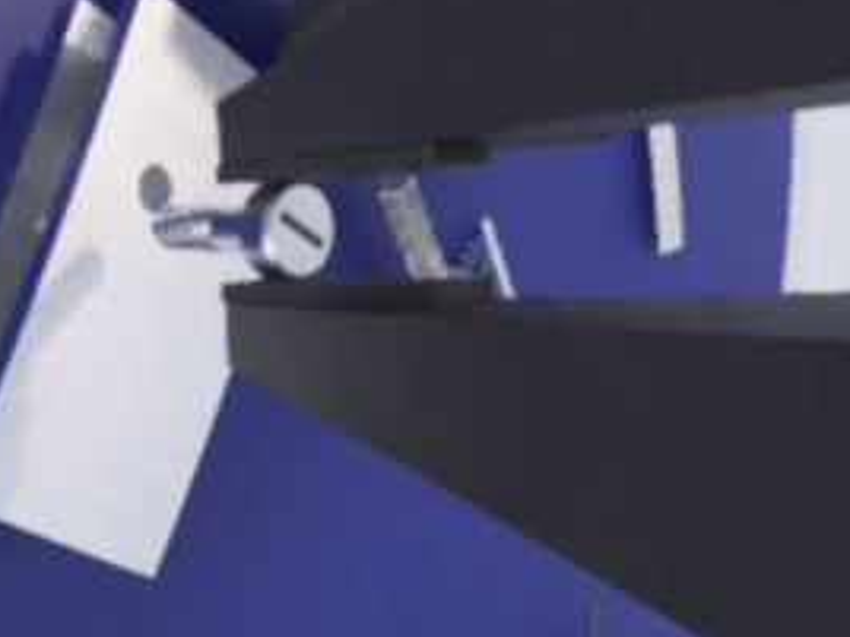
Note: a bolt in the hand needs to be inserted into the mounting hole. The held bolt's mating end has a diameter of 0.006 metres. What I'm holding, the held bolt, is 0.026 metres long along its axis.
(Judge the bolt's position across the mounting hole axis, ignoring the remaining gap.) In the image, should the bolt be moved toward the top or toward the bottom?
Top
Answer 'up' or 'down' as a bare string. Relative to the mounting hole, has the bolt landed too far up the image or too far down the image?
down
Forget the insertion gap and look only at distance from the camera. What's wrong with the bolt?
Too close to the camera.
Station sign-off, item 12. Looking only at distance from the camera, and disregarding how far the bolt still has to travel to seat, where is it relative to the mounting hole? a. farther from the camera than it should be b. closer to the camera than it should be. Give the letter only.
b
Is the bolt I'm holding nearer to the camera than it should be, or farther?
It's nearer than it should be.
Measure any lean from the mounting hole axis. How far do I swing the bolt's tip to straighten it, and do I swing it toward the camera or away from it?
8°, toward the camera
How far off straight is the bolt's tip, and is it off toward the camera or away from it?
8°, away from the camera
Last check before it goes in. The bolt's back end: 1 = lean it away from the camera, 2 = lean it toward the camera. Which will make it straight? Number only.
1
